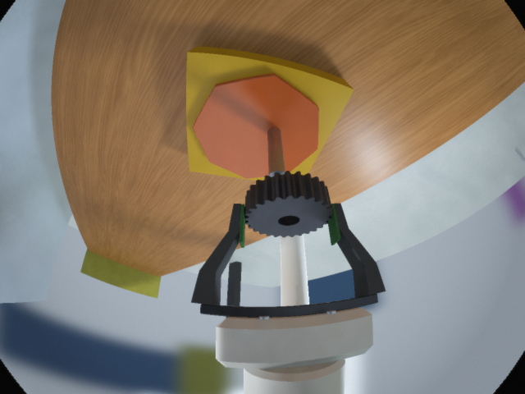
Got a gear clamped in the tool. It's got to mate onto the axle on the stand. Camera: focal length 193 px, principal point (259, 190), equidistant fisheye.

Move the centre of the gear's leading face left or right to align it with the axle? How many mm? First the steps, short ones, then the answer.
Leading end at (287, 198), axle at (277, 177)
Gap along the axis ≈ 20.0 mm
Pushed straight on, it lands at (285, 177)
Its miss has a component of 7.7 px right
Scale that way ≈ 1.3 px/mm
Offset = 7.7 / 1.3 = 5.9 mm
Answer: 5.9 mm left

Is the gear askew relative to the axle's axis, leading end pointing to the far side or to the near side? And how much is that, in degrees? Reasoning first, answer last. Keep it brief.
Leading end at (287, 198)
10 mm back along its center line: (288, 210)
If it were straight, that would be at (288, 210)
The difference has a component of 0.2 px to the far side
At about 0.76 px/mm, that's 0.2 / 0.76 = 0.3 mm
Its rear end leans asin(0.3 / 10) = 2° that way, so its leading end points to the near side
Answer: 2 degrees to the near side

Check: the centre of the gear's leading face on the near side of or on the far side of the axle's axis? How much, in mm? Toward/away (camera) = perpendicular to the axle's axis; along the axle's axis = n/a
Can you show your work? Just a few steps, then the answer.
Leading end at (287, 198), axle at (277, 177)
Gap along the axis ≈ 20.0 mm
Pushed straight on, it lands at (285, 177)
Its miss has a component of 0.2 px to the near side
Scale that way ≈ 0.85 px/mm
Offset = 0.2 / 0.85 = 0.2 mm
Answer: 0.2 mm to the near side

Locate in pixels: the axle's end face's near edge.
(277, 173)

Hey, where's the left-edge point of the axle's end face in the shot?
(270, 178)

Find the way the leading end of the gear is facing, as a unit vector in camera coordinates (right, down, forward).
[0.01, -0.81, 0.59]

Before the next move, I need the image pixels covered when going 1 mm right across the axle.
1.3
